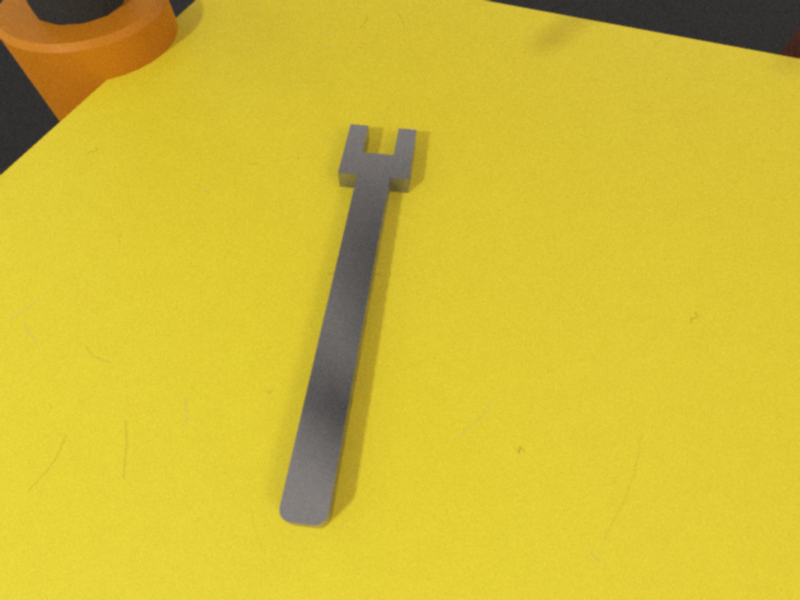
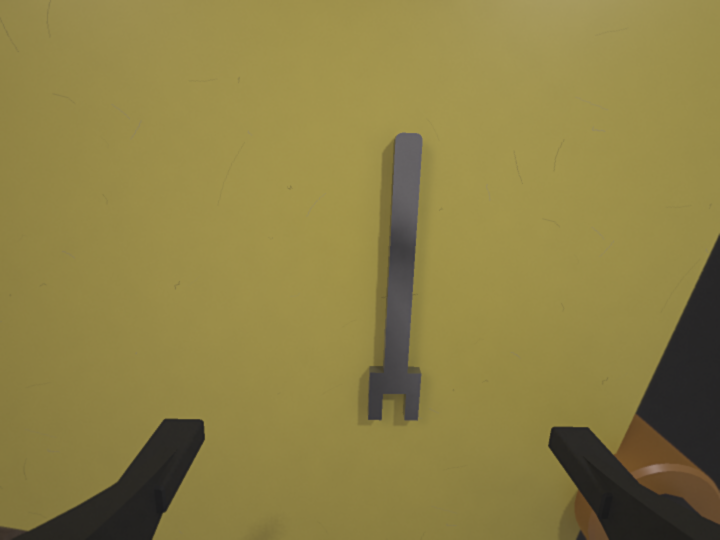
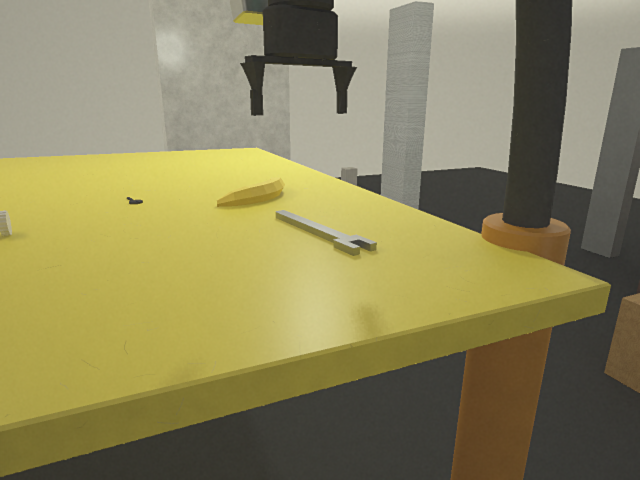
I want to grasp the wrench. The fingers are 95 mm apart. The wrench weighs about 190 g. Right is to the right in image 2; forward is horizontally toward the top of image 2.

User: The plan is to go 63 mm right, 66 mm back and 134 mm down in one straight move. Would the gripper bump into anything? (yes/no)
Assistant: yes
